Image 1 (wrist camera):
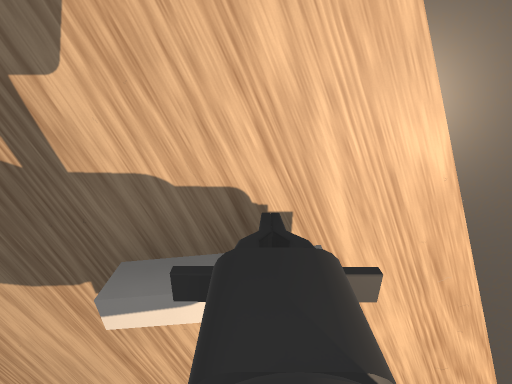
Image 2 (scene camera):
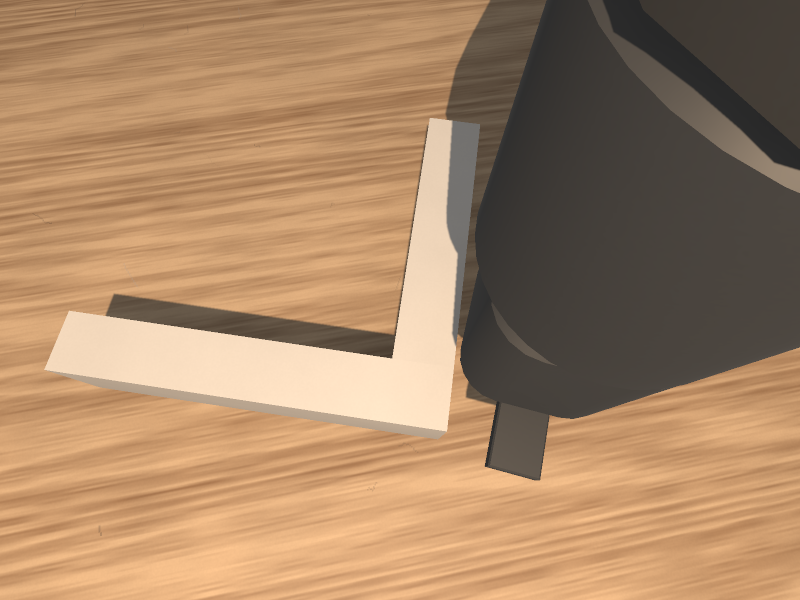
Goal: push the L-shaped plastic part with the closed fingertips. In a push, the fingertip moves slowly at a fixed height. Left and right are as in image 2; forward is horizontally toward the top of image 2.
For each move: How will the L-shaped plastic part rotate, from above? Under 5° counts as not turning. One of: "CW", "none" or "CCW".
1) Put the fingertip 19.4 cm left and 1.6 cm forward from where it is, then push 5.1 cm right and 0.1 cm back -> none
